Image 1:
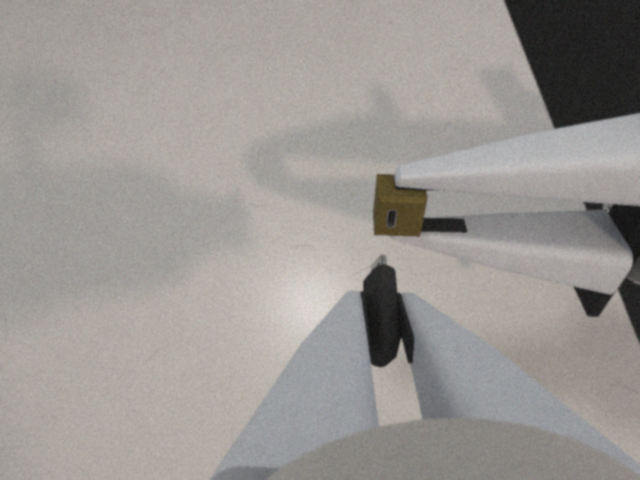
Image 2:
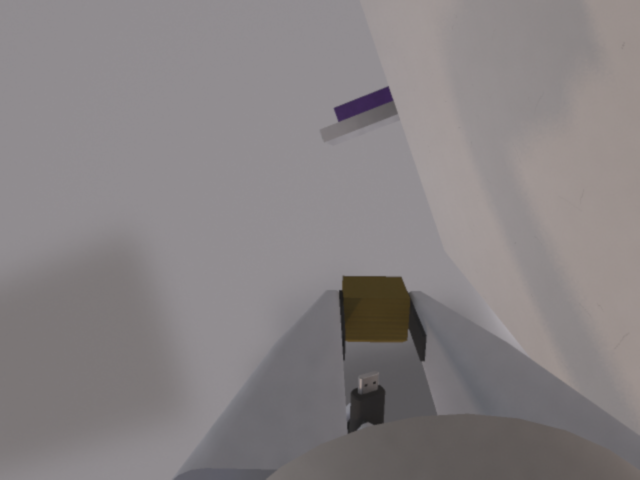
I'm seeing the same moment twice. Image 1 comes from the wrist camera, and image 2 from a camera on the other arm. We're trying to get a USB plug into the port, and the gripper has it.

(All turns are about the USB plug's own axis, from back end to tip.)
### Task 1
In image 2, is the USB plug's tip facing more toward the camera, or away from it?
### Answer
Toward
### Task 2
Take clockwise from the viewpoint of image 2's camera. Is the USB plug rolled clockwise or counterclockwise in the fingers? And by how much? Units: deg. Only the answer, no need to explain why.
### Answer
28° counterclockwise
